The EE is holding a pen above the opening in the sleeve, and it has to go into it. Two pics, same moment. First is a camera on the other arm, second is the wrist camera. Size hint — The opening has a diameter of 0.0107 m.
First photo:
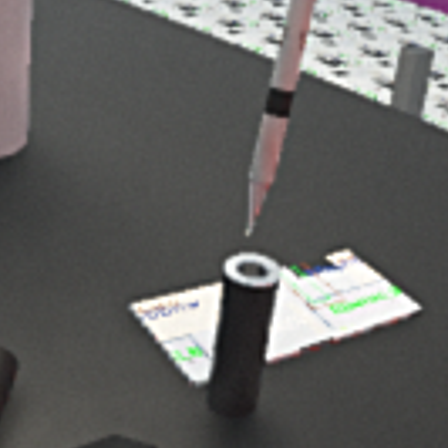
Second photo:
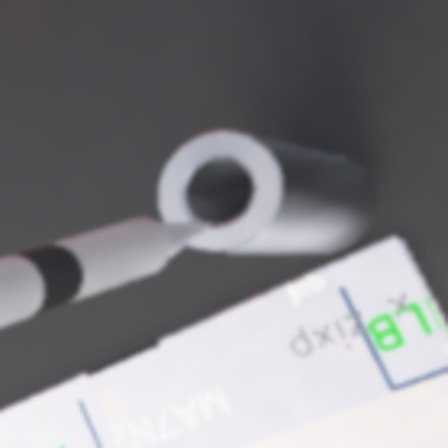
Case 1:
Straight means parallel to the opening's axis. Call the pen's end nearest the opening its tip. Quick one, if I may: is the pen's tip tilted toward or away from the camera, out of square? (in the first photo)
Toward
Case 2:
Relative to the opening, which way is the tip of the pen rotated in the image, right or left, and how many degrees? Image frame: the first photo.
Left, 5.2 degrees
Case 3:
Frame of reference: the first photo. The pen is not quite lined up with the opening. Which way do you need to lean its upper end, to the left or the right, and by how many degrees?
To the left, 5.2°
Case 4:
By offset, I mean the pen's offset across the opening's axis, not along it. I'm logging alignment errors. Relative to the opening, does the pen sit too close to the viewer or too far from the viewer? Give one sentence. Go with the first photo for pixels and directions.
It sits too far from the viewer.
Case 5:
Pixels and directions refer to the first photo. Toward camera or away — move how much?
5.1 mm toward the camera.
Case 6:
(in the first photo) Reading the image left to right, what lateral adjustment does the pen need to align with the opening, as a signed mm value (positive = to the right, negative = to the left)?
+3.6 mm
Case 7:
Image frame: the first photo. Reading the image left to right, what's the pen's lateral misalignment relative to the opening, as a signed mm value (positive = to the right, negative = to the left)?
-3.6 mm
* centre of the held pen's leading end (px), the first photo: (247, 234)
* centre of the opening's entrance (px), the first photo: (253, 268)
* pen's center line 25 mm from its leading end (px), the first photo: (264, 164)
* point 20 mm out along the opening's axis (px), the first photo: (260, 217)
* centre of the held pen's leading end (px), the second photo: (209, 224)
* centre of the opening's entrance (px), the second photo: (216, 191)
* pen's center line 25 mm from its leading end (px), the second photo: (123, 252)
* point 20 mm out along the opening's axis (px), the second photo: (169, 185)
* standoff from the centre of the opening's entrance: 10.2 mm
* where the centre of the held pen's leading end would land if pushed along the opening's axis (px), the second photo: (231, 225)
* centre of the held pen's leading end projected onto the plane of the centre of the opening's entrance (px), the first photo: (243, 259)
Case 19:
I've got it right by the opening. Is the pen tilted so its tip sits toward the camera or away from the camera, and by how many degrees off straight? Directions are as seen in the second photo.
Tip toward the camera, 6.0°
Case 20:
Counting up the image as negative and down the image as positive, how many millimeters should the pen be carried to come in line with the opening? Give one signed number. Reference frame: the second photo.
-5.3 mm
